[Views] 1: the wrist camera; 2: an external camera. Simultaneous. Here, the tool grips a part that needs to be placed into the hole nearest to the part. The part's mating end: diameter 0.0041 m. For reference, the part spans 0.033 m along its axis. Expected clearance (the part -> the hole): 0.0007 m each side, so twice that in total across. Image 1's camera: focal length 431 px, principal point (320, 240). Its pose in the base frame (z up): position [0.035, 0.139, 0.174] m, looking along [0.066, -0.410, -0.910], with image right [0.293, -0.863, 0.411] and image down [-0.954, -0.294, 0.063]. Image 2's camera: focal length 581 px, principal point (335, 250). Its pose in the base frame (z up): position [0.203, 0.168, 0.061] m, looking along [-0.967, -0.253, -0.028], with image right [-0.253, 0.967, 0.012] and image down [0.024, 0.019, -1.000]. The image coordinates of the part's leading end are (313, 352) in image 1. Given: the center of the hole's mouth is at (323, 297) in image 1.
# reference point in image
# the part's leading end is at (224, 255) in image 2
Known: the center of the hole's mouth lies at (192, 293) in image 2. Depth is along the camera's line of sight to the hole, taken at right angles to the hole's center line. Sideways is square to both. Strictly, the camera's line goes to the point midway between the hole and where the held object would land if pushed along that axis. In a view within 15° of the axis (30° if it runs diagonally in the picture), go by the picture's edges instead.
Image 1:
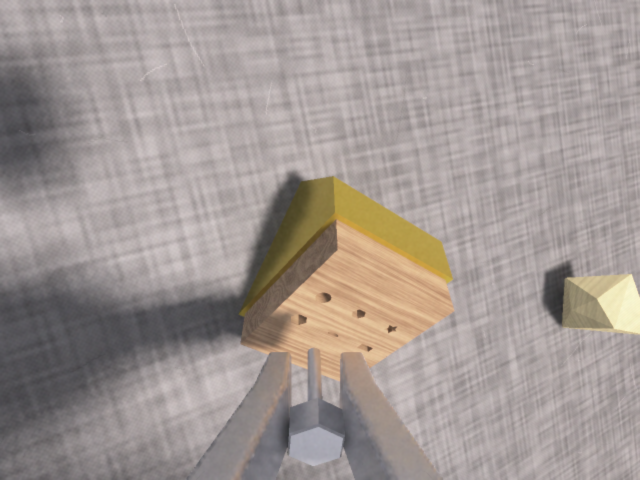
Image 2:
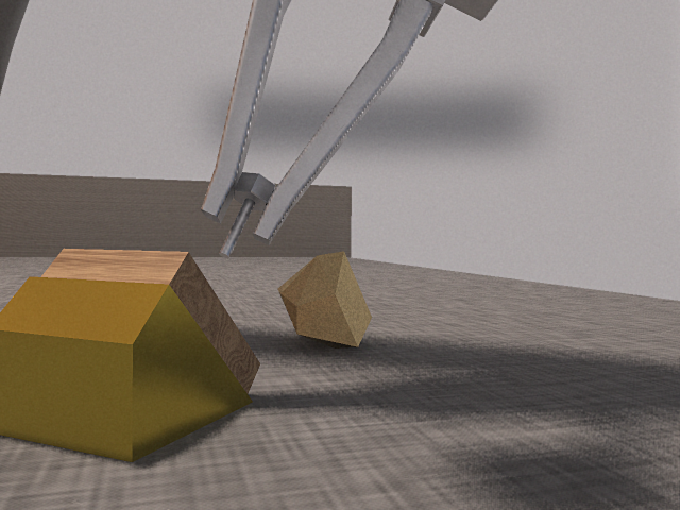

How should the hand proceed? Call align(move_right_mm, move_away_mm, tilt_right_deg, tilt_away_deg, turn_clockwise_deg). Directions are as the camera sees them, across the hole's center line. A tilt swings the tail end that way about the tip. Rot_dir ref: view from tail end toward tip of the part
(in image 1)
align(3.1, -1.6, -1, 15, 0)
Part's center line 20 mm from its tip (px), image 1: (314, 404)
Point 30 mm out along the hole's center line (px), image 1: (324, 377)
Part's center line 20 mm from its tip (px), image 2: (245, 210)
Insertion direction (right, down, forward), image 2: [-0.28, 0.73, -0.63]
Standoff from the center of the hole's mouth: 21 mm
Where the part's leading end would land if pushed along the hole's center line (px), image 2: (199, 299)
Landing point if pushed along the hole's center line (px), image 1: (314, 300)

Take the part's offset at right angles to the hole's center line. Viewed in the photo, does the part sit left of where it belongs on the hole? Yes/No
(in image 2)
No

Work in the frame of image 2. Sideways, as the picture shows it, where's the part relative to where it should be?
Too far right

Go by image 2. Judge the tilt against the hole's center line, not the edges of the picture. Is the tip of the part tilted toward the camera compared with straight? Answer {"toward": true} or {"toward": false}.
{"toward": false}
